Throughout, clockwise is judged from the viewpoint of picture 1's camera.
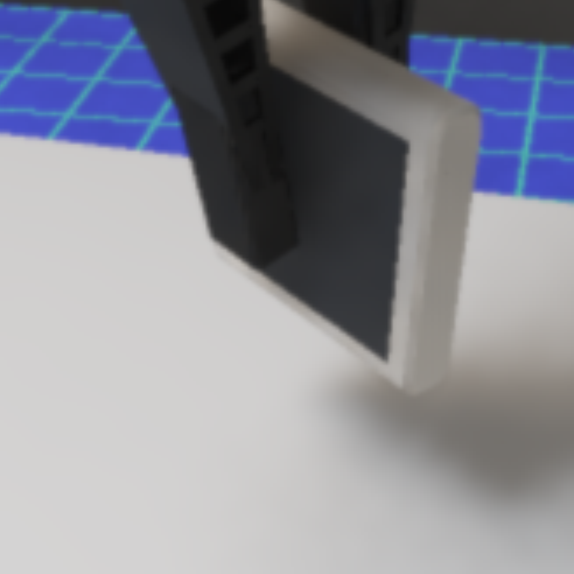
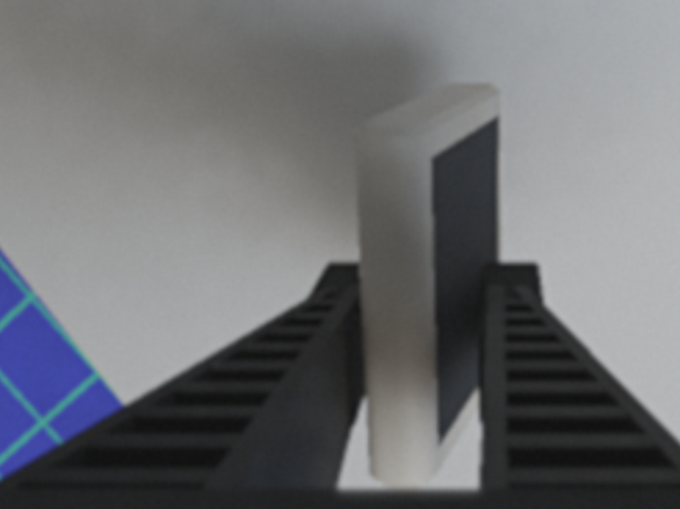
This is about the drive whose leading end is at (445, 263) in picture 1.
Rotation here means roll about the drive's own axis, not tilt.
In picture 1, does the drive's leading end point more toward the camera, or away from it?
toward

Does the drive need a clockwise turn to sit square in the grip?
no

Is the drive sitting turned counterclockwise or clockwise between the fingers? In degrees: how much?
clockwise, 14 degrees
